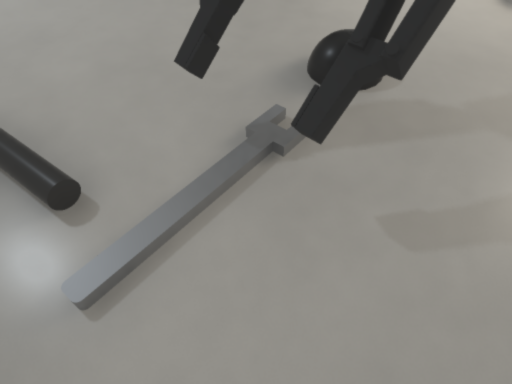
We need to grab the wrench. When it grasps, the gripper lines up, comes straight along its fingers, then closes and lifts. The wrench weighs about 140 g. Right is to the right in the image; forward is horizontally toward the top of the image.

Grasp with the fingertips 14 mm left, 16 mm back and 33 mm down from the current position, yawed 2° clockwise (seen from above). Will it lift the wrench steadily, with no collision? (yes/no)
yes
